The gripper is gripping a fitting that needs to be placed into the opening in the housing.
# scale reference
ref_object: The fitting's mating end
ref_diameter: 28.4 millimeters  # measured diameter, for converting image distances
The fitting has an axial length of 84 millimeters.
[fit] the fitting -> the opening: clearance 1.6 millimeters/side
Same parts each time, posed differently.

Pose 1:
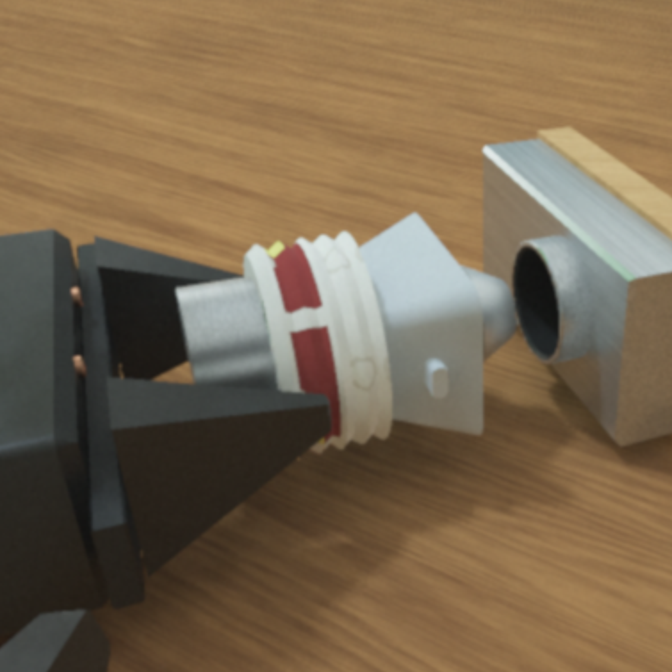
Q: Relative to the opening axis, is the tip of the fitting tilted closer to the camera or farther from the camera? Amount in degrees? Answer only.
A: 0 deg

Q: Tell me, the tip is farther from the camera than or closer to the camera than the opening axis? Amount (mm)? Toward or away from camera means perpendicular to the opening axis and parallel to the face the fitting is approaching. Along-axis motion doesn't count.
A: 0 mm

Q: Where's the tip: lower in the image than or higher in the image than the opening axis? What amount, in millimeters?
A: 0 mm
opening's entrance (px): [535, 303]
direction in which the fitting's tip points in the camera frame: [0.90, -0.18, 0.39]

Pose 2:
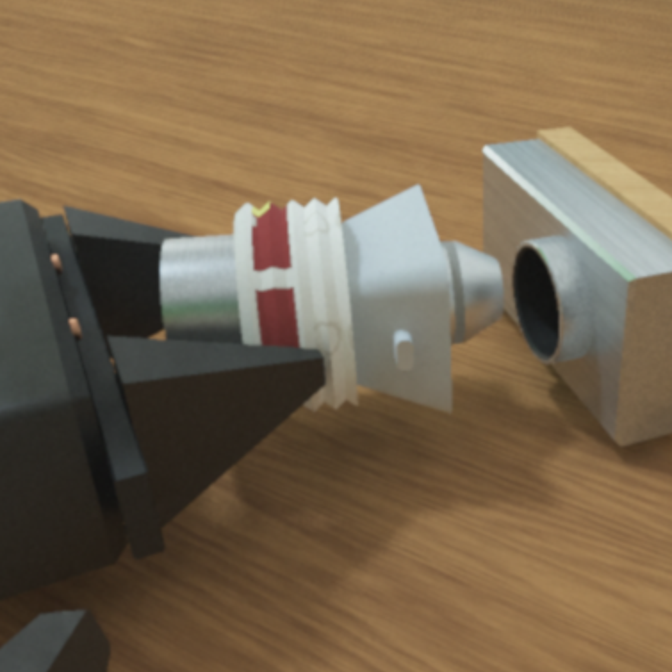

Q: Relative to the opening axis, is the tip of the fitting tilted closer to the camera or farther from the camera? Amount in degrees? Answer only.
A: closer, 9 deg

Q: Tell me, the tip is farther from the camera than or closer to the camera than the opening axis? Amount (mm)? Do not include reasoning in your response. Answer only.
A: closer, 4 mm

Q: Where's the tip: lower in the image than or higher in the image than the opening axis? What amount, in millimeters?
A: higher, 6 mm
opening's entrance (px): [535, 303]
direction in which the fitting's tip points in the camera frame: [0.96, -0.10, 0.24]

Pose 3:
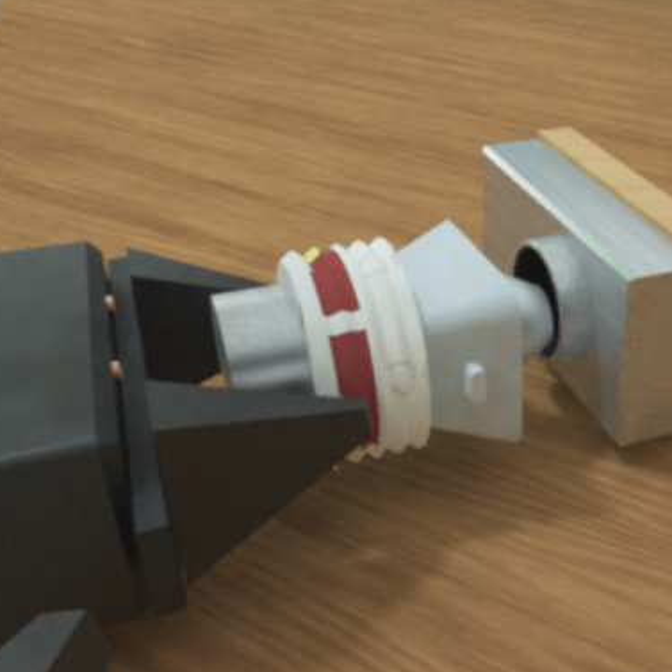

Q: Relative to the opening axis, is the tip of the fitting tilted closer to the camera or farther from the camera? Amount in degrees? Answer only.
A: 0 deg

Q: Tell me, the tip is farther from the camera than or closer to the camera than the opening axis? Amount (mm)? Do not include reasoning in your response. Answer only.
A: closer, 7 mm

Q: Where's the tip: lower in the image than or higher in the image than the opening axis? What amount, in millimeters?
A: lower, 4 mm
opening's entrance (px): [535, 303]
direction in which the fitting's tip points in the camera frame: [0.90, -0.18, 0.39]

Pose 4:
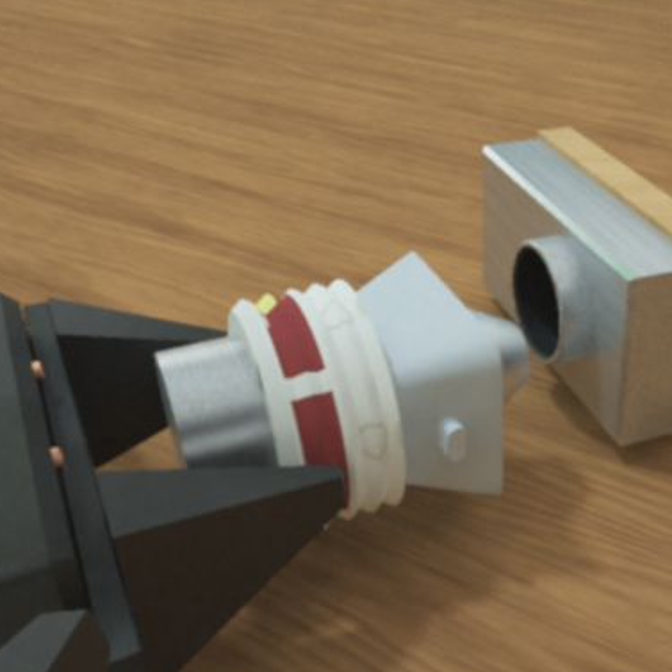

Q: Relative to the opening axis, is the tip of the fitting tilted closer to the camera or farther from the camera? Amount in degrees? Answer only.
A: farther, 3 deg

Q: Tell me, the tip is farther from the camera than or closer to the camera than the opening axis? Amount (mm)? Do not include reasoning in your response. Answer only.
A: closer, 20 mm

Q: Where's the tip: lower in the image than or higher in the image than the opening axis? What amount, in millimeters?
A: lower, 12 mm
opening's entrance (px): [535, 303]
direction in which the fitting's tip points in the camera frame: [0.87, -0.22, 0.43]

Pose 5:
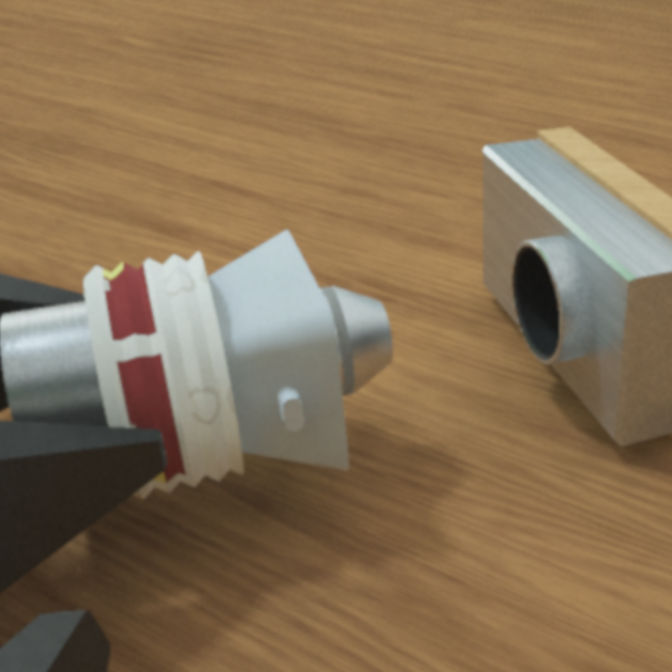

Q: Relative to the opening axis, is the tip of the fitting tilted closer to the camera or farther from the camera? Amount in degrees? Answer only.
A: 0 deg

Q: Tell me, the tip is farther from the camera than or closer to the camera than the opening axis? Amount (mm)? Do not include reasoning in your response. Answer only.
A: closer, 5 mm
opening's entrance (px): [535, 303]
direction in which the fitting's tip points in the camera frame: [0.90, -0.18, 0.39]

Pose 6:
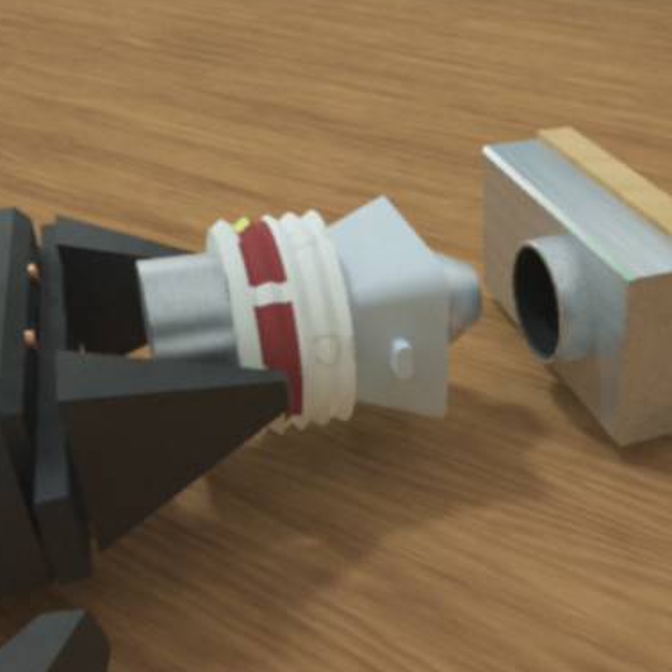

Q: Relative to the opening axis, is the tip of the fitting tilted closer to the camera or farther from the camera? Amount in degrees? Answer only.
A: farther, 3 deg

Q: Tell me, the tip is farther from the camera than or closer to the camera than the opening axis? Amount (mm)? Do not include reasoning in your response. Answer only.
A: farther, 3 mm

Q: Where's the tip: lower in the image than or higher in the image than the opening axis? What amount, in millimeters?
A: higher, 6 mm
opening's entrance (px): [535, 303]
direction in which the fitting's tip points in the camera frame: [0.89, -0.16, 0.43]

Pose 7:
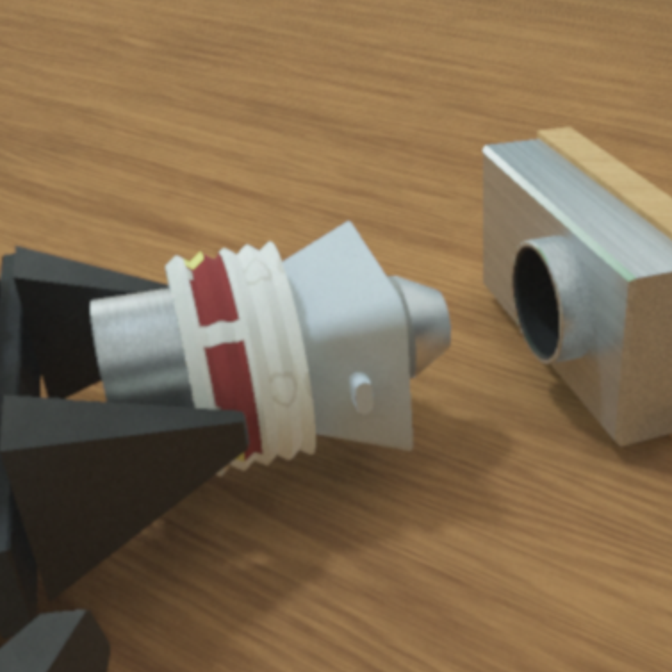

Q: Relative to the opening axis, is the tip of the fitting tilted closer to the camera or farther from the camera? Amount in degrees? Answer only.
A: 0 deg

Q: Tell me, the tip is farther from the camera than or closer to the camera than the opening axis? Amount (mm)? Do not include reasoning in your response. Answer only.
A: 0 mm

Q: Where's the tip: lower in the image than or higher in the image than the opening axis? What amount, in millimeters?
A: 0 mm
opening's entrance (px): [535, 303]
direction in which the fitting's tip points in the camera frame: [0.90, -0.18, 0.39]

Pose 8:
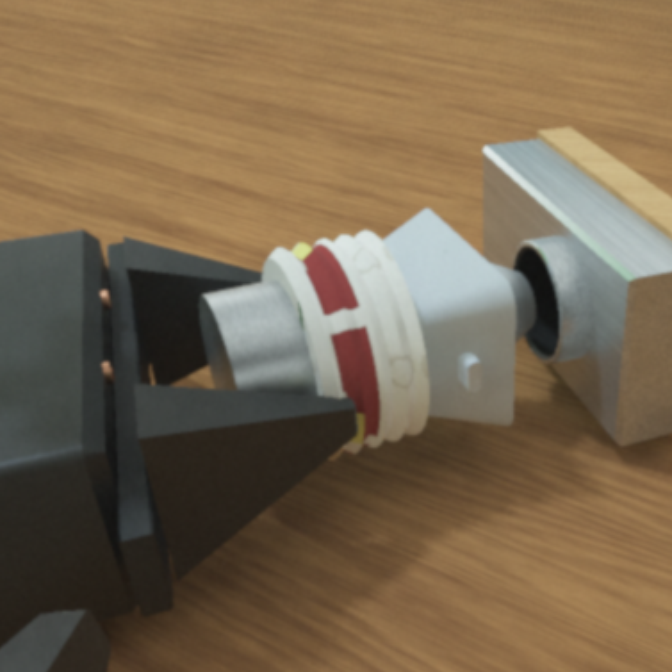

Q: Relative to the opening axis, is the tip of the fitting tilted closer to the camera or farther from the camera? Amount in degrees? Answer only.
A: farther, 5 deg

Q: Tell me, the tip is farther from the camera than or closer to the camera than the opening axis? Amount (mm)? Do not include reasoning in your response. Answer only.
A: farther, 2 mm

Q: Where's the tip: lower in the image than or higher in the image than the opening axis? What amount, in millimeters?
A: higher, 2 mm
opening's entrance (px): [535, 303]
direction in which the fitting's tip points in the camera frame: [0.86, -0.23, 0.46]
